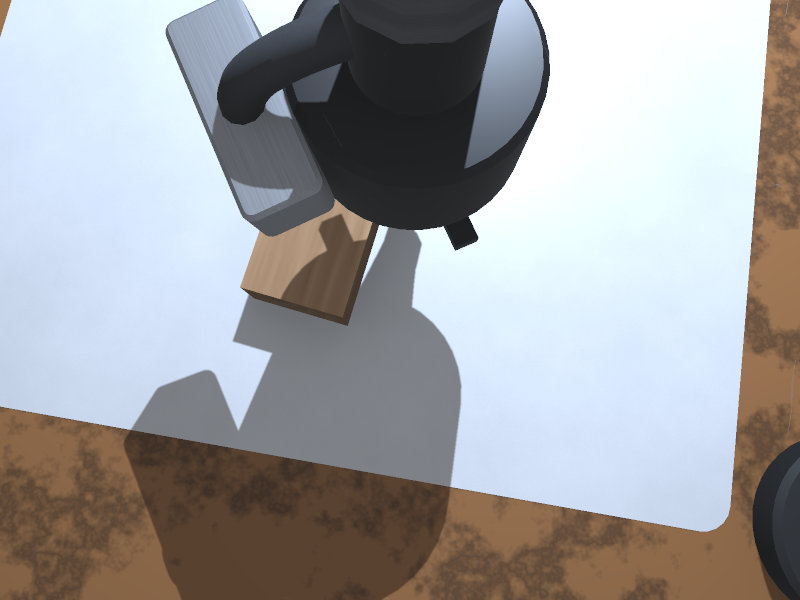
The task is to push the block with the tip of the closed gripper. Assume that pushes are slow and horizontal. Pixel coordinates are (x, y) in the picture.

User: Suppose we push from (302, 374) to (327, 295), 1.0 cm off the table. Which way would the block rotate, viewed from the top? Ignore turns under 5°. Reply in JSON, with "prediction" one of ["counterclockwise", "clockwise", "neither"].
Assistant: {"prediction": "counterclockwise"}
